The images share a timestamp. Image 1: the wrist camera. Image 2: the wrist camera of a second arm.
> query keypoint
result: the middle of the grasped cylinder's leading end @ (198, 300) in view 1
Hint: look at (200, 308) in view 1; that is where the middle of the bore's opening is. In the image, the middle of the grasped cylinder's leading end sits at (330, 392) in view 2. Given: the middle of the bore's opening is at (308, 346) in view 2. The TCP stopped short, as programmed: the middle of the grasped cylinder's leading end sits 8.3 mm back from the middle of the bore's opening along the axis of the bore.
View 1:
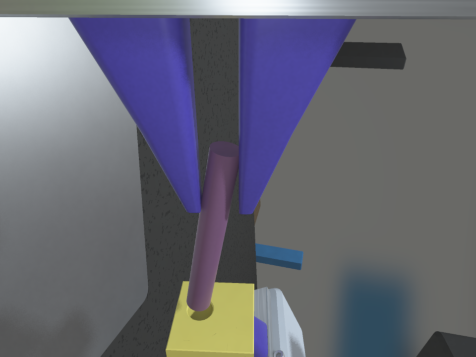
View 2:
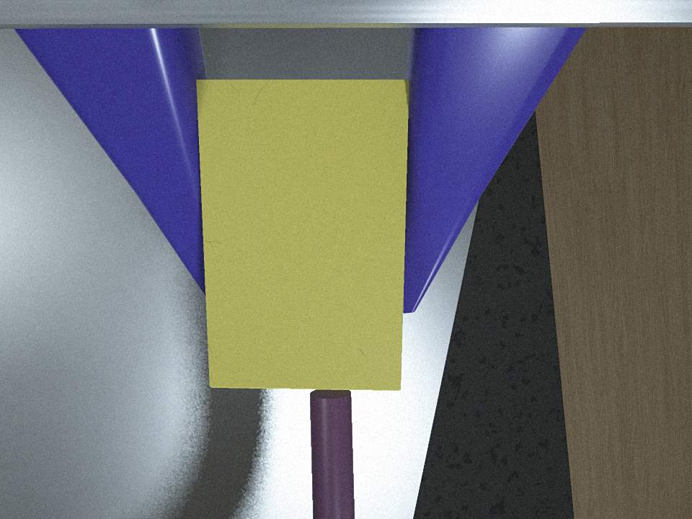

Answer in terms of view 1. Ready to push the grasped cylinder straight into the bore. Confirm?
Not yet. Swing the grasped cylinder's back end 10 deg to the left and 4 deg further from the camera, pivoting on its tip. Move the grasped cylinder 3.8 mm further from the camera. Then slide it straight in.
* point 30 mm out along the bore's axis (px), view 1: (194, 236)
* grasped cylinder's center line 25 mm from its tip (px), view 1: (209, 239)
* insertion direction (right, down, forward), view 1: [0.00, 0.87, 0.49]
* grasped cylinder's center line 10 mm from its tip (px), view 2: (332, 450)
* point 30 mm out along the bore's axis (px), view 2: (309, 503)
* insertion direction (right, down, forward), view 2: [0.01, -0.99, -0.16]
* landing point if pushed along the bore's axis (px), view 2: (330, 347)
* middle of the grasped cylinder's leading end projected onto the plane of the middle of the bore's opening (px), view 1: (200, 318)
